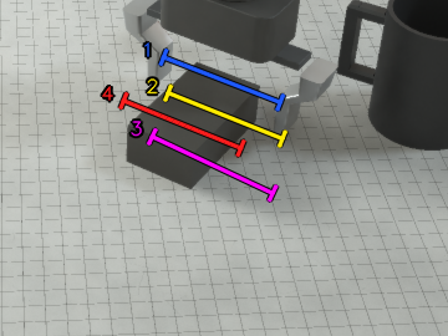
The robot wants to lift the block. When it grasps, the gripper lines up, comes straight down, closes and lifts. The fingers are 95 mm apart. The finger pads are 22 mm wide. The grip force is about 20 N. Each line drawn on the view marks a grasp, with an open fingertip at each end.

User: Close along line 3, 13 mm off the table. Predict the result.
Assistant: A finger hits the block on the way in.
